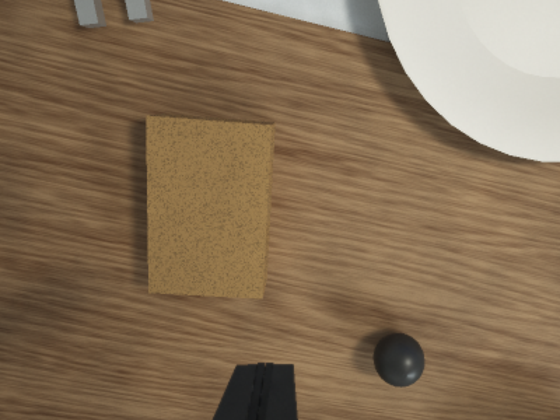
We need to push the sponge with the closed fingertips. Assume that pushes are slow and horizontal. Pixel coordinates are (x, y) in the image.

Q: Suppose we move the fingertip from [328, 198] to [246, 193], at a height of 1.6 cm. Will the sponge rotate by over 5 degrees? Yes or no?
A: Yes
